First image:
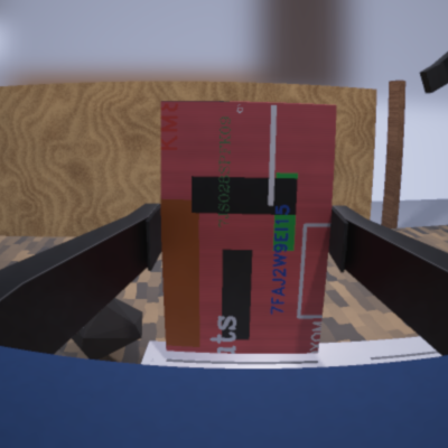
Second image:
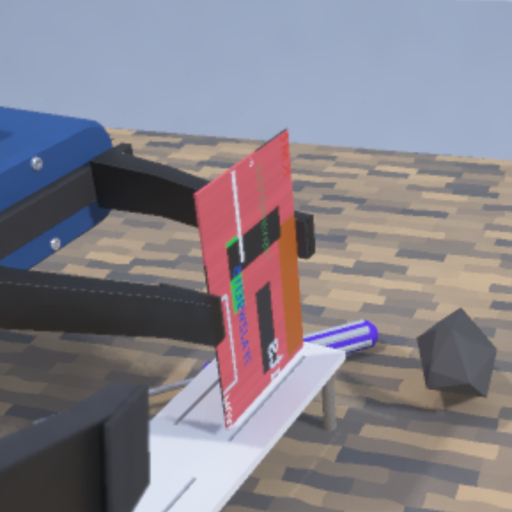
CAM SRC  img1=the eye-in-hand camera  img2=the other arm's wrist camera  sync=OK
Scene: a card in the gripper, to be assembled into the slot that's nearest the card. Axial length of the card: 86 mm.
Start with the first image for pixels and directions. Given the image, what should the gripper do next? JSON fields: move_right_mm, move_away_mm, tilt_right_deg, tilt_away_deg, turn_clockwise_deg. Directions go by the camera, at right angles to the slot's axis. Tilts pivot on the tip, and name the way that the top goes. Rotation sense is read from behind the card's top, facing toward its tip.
{"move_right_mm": 0.1, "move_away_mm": 0.2, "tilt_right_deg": 0, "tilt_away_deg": 0, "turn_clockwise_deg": 0}
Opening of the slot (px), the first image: [242, 362]
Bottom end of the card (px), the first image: [242, 353]
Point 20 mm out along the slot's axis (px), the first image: [243, 314]
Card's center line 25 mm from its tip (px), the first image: [244, 290]
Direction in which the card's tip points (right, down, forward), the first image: [-0.02, 0.99, 0.16]
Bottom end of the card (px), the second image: [267, 385]
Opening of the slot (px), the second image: [268, 395]
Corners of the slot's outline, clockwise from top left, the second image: [301, 356], [305, 357], [231, 440], [226, 439]
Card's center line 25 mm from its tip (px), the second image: [261, 326]
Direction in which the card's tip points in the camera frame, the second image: [0.04, 0.84, 0.55]
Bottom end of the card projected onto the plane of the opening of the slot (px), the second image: [268, 395]
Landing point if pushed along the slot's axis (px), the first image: [242, 363]

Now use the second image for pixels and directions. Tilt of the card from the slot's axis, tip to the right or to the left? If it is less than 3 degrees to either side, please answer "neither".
neither

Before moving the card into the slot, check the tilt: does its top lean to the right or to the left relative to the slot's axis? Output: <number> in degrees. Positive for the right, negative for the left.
0
